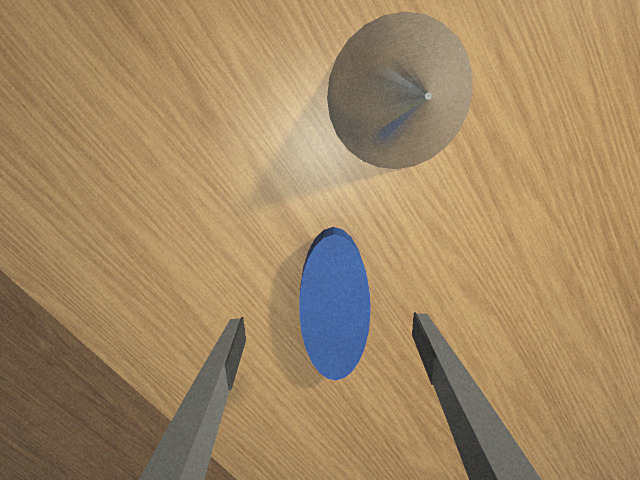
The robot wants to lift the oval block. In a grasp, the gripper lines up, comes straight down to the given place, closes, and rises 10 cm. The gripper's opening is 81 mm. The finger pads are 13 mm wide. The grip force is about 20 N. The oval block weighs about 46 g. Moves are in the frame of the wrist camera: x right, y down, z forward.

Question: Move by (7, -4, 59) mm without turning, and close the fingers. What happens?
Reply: It's held firmly, and lifts cleanly.

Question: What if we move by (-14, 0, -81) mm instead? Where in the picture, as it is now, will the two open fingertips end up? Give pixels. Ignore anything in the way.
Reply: (122, 407) and (439, 398)

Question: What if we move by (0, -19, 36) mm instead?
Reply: (257, 281) and (396, 277)

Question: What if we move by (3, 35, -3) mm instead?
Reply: (250, 403) and (421, 398)

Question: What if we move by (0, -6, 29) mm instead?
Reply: (255, 304) and (399, 300)

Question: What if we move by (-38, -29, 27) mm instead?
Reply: (186, 264) and (331, 260)

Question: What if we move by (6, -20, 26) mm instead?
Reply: (264, 281) and (410, 277)

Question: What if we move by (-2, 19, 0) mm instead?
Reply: (241, 368) and (408, 364)

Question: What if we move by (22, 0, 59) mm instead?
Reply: (297, 306) and (423, 302)
